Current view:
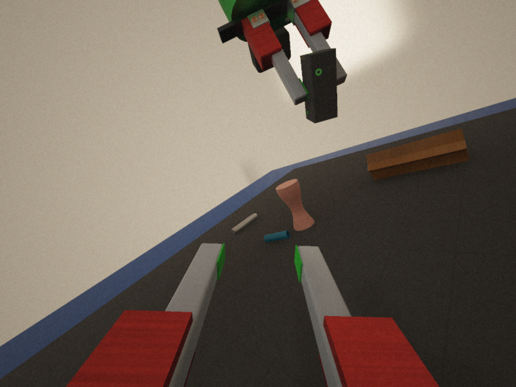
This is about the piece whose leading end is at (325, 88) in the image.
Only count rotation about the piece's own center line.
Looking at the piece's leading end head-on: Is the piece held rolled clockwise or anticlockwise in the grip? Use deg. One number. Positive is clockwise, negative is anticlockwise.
10

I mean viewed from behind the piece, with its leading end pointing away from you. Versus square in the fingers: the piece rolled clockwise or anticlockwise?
anticlockwise

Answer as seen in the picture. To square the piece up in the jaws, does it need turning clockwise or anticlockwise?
anticlockwise

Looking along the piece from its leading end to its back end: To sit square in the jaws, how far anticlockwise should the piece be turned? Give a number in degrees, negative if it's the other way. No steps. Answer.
10
